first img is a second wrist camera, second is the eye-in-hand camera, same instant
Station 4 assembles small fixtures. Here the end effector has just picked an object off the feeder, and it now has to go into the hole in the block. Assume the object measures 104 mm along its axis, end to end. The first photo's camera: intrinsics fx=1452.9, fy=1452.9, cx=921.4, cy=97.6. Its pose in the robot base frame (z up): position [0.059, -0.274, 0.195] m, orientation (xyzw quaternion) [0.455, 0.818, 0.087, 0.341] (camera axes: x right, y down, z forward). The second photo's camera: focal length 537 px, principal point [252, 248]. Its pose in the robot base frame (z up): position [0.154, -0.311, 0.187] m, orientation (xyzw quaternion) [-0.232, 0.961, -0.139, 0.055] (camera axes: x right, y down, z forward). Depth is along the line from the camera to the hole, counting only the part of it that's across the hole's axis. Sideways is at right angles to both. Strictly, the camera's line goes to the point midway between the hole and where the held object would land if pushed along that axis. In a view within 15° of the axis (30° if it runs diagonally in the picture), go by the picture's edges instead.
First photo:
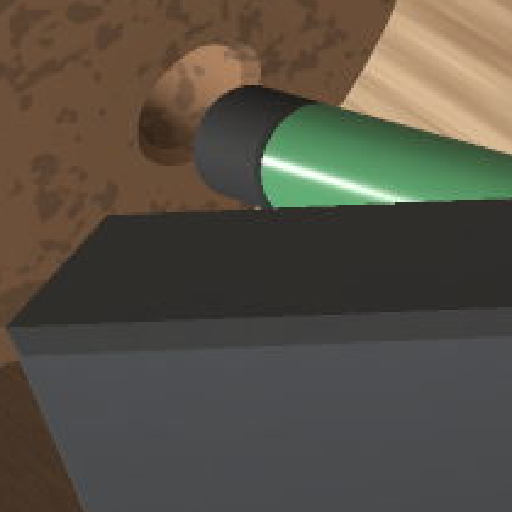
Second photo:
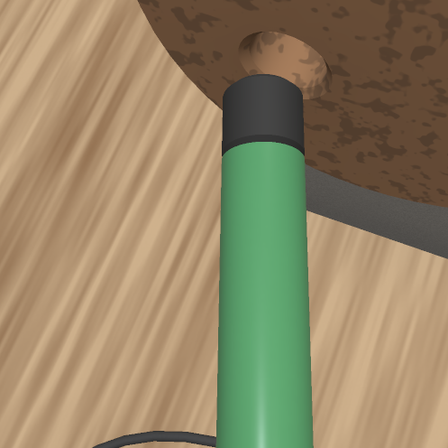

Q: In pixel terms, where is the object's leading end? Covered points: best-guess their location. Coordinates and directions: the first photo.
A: [238, 139]
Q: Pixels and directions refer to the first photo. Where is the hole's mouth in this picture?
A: [201, 103]
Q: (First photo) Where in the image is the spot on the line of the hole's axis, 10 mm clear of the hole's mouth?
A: [276, 155]
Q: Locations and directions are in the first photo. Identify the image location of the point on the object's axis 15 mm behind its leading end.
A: [347, 171]
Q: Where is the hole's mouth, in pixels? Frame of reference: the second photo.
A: [284, 67]
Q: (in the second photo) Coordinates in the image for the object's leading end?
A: [262, 93]
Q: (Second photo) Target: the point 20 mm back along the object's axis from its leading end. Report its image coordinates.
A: [263, 230]
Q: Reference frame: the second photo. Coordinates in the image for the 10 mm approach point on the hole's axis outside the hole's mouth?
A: [259, 127]
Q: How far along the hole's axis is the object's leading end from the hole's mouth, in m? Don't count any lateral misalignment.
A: 0.0049 m
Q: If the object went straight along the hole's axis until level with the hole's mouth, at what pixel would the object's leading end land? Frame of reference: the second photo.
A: [275, 65]
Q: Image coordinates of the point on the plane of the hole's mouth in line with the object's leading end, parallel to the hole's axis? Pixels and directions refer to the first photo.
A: [201, 114]
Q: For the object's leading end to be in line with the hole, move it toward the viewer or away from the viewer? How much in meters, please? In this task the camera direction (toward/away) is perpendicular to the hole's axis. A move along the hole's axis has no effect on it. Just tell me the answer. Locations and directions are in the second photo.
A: Toward, 0.0003 m
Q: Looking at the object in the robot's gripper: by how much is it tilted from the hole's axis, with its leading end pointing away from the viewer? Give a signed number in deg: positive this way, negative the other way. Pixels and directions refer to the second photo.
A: 5.1
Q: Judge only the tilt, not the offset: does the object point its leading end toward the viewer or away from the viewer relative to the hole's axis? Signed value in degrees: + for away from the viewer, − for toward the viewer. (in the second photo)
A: 5.1
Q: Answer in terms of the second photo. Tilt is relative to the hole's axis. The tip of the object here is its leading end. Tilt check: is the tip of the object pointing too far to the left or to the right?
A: left
